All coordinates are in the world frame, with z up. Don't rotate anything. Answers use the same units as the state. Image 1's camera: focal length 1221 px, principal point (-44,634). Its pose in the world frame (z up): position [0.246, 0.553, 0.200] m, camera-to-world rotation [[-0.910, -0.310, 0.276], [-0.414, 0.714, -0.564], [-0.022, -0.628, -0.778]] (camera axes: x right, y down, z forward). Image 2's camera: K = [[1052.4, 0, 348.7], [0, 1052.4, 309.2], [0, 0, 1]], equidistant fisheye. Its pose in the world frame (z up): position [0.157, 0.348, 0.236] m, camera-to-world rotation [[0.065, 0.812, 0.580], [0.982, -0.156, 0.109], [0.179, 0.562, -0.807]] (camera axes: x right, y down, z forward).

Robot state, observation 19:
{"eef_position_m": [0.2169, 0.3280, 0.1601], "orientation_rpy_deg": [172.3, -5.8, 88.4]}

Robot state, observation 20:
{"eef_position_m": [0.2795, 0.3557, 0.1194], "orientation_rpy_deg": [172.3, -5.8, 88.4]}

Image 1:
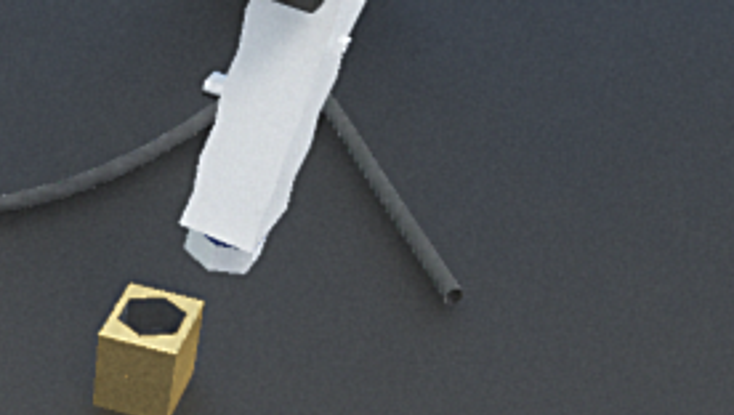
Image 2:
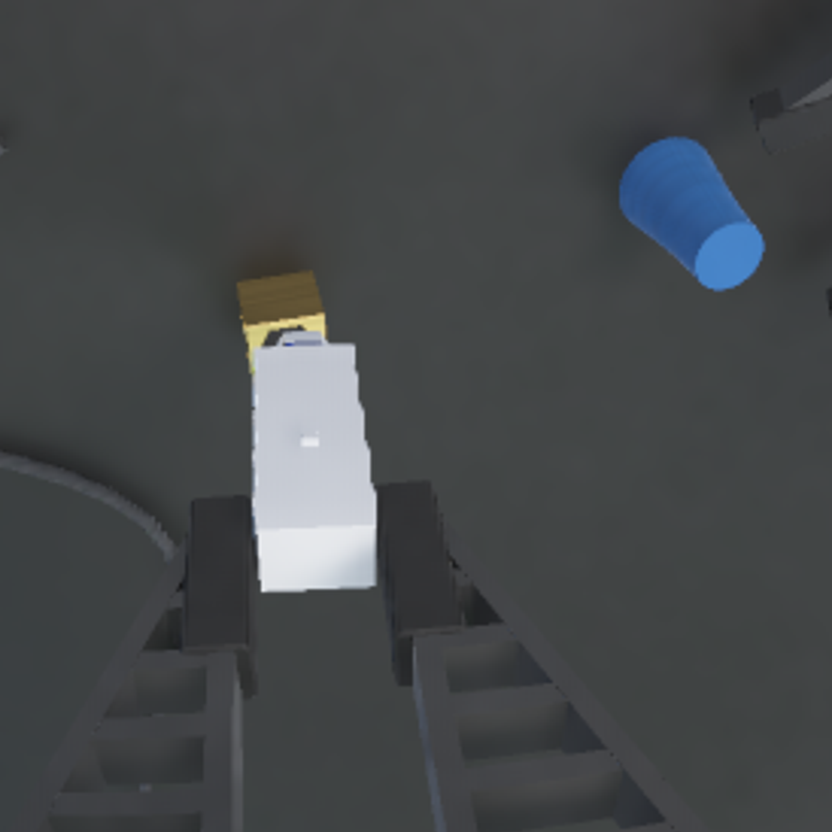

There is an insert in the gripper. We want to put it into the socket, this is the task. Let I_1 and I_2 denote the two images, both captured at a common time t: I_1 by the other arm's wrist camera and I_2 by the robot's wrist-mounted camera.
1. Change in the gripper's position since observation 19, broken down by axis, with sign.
[0.0626, 0.0277, -0.0407]
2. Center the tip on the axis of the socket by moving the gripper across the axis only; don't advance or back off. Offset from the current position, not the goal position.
[0.0116, -0.0016, 0.0000]
